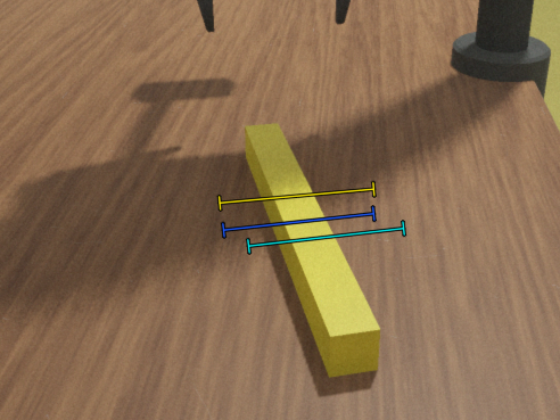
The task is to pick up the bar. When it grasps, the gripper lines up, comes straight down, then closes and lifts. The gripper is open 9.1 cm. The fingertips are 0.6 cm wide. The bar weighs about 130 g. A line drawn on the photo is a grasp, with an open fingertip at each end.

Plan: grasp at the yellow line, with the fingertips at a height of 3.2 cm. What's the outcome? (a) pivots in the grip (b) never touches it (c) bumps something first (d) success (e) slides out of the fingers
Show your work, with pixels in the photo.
Open fingertips: [219, 202] and [373, 189]
Way in: clear.
Between the pads: nothing. They close 0.8 cm short of it.
Answer: b
